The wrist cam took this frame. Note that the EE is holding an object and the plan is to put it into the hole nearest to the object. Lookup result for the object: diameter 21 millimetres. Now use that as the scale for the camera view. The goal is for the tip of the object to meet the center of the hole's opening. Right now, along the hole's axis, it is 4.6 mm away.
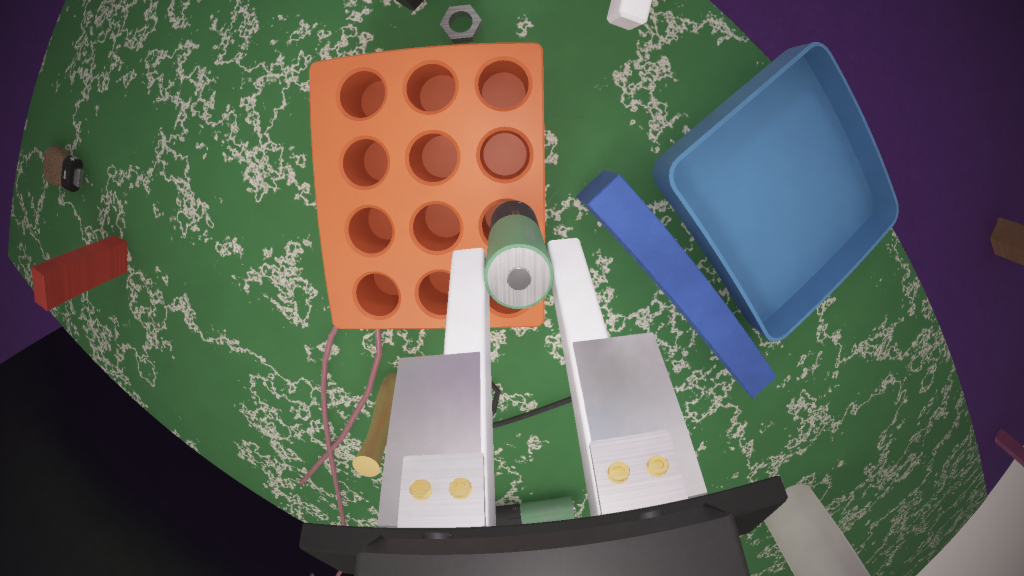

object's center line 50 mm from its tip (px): [517, 257]
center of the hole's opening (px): [506, 226]
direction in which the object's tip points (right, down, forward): [-0.02, -0.38, 0.93]
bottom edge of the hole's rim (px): [506, 250]
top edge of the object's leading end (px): [513, 200]
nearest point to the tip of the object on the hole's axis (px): [506, 228]
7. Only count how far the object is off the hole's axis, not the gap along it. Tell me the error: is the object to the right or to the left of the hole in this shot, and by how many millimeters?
To the right, 3.4 millimeters
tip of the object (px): [513, 222]
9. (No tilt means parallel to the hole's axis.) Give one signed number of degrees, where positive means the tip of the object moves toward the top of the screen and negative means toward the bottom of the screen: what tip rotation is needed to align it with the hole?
-3.7
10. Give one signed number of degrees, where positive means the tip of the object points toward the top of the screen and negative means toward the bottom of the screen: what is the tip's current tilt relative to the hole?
3.7
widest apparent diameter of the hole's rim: 49 px
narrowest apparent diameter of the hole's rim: 48 px
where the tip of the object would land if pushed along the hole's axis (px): [513, 221]
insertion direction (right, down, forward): [-0.01, -0.32, 0.95]
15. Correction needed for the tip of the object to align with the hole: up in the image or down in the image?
down
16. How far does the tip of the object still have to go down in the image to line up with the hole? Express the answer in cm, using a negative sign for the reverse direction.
0.24
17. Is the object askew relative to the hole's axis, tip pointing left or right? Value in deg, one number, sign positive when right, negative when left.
-0.2
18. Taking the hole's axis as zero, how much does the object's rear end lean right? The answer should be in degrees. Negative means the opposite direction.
0.2
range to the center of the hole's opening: 20.0 cm
